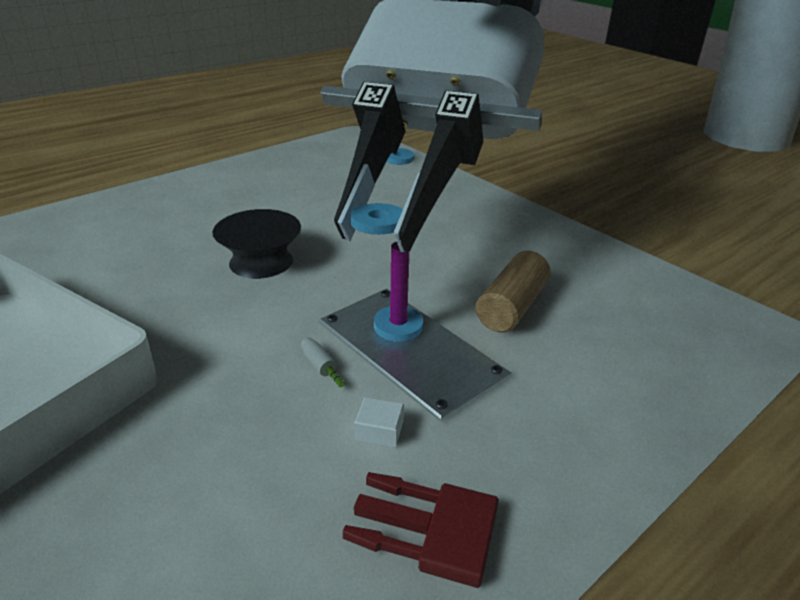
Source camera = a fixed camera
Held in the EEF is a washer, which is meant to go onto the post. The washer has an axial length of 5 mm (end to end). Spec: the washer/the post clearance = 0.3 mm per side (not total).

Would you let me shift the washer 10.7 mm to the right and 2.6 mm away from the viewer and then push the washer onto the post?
No. Tilt the washer's top 3.3° toward the viewer, pivoting on its bottom. Then make that move, and push it straight on.
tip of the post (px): (400, 245)
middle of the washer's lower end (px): (378, 223)
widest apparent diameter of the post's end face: 19 px
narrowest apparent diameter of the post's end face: 9 px
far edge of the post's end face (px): (400, 241)
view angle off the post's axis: 60.0°
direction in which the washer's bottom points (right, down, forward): [-0.01, 0.85, 0.52]
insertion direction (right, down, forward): [-0.02, 0.82, 0.57]
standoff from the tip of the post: 13.6 mm
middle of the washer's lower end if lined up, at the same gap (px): (401, 220)
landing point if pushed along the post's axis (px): (378, 248)
